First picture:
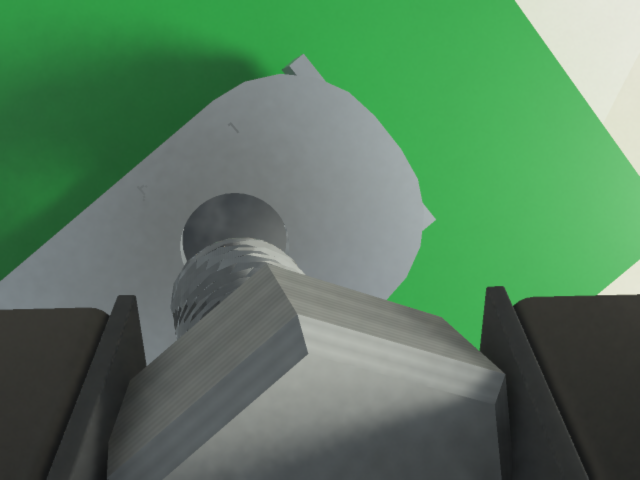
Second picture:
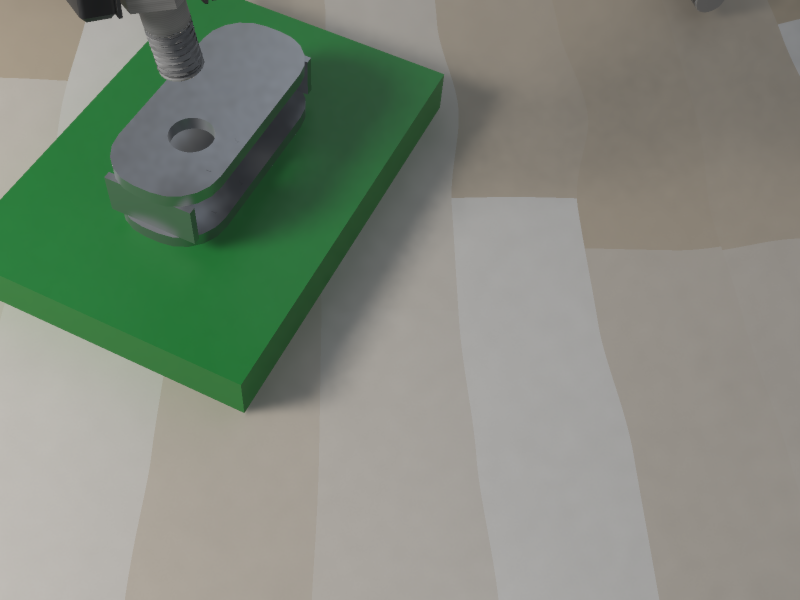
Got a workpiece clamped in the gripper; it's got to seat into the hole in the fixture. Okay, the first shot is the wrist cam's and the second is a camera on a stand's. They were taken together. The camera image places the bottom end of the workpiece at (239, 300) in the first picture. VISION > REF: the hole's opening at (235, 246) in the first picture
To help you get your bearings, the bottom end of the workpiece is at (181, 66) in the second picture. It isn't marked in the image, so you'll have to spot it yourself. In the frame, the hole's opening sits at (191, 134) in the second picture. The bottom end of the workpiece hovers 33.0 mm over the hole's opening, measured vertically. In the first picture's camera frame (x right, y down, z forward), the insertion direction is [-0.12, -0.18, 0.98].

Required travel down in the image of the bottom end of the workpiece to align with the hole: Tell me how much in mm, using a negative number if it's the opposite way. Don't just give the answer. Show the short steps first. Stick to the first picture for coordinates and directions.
Tip at (239, 300), hole at (235, 246)
Gap along the axis ≈ 33.0 mm
Pushed straight in, it lands at (235, 246)
Its miss has a component of 0.0 px down in the image
Scale that way ≈ 6.19 px/mm
Offset = 0.0 / 6.19 = 0.0 mm
=> 0.0
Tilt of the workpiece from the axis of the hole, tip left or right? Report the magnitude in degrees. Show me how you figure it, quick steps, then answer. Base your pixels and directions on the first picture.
Tip at (239, 300)
30 mm back along its center line: (290, 422)
If it were straight, that would be at (246, 398)
The difference has a component of 43.6 px right
At about 12.69 px/mm, that's 43.6 / 12.69 = 3.4 mm
Its tail end leans asin(3.4 / 30) = 7° that way, so its tip points left
=> Left, 7°
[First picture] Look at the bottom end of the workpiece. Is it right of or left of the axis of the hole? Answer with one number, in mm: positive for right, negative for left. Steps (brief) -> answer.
Tip at (239, 300), hole at (235, 246)
Gap along the axis ≈ 33.0 mm
Pushed straight in, it lands at (235, 246)
Its miss has a component of 0.0 px right
Scale that way ≈ 6.34 px/mm
Offset = 0.0 / 6.34 = 0.0 mm
=> 0.0
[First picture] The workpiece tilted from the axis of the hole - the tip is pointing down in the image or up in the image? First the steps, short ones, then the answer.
Tip at (239, 300)
30 mm back along its center line: (290, 422)
If it were straight, that would be at (246, 398)
The difference has a component of 26.9 px down in the image
At about 11.94 px/mm, that's 26.9 / 11.94 = 2.3 mm
Its tail end leans asin(2.3 / 30) = 4° that way, so its tip points up in the image
=> Up
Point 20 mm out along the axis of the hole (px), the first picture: (237, 275)
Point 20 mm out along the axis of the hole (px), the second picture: (185, 94)
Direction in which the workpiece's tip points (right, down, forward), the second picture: [0.07, 0.58, 0.81]
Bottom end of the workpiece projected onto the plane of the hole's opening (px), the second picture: (191, 134)
